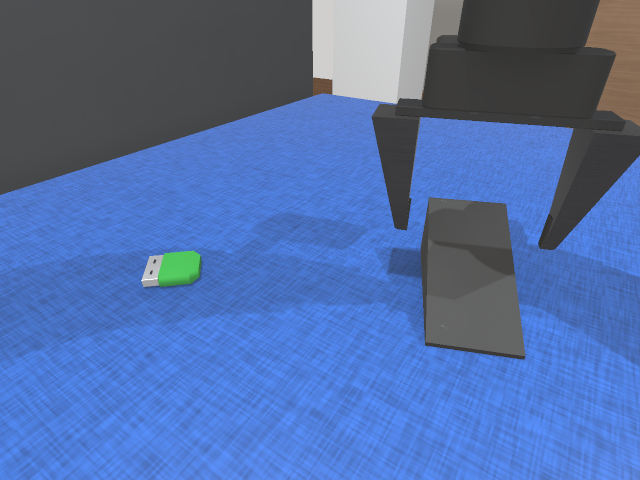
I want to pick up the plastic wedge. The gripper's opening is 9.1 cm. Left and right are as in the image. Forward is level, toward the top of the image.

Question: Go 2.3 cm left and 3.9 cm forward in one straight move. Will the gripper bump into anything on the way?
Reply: Yes
